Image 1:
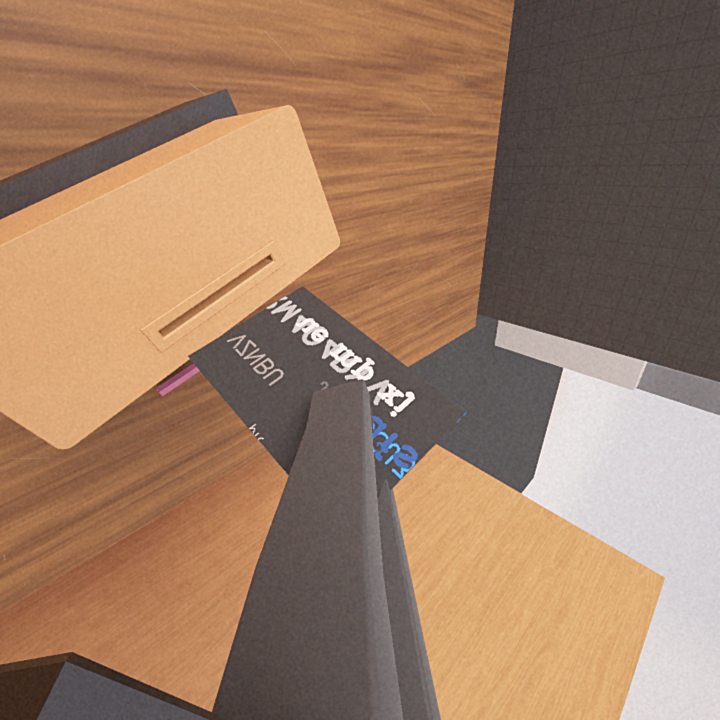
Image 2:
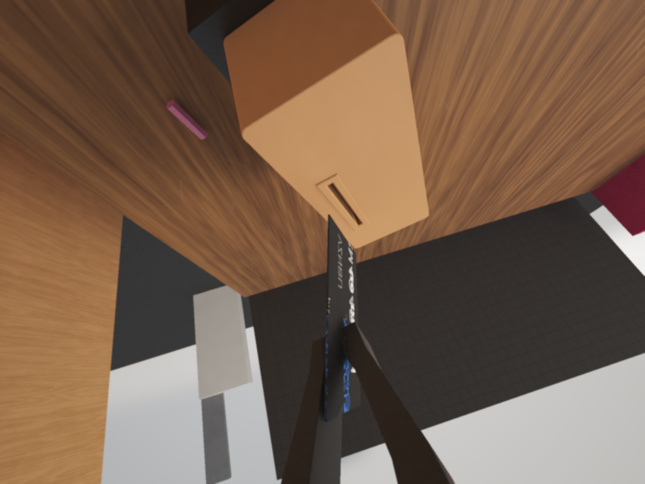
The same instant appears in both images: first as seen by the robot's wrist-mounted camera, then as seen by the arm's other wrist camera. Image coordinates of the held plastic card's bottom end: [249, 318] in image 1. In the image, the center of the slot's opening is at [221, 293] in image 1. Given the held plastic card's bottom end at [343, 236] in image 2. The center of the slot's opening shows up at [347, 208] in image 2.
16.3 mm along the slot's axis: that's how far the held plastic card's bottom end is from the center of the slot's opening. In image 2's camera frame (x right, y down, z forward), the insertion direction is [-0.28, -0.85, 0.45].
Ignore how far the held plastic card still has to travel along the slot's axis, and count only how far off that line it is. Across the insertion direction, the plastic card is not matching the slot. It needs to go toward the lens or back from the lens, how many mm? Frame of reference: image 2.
Toward the lens, 1.2 mm.
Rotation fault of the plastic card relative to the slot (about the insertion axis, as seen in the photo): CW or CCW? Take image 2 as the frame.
CW
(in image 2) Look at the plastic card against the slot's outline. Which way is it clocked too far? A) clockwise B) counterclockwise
A
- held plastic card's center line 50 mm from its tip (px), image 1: [330, 395]
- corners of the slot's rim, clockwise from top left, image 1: [158, 331], [270, 254], [274, 261], [164, 338]
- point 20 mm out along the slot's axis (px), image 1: [244, 305]
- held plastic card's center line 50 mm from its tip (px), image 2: [345, 326]
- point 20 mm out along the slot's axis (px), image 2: [358, 236]
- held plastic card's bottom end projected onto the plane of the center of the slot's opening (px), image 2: [335, 213]
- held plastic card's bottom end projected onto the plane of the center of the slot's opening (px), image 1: [230, 309]
